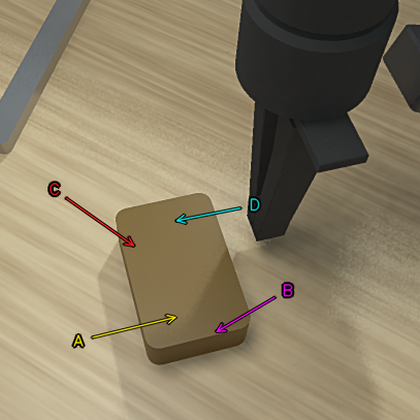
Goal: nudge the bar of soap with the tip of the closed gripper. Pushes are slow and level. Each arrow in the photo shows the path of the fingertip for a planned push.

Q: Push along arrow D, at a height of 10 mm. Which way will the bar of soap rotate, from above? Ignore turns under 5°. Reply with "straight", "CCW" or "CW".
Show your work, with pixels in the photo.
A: The push goes from (240, 208) to (176, 220).
In the photo, it goes mostly left.
The center of mass is at (180, 275).
The push's line passes above the center of mass.
Pushing left, above the center of mass, turns it counterclockwise.
Answer: CCW
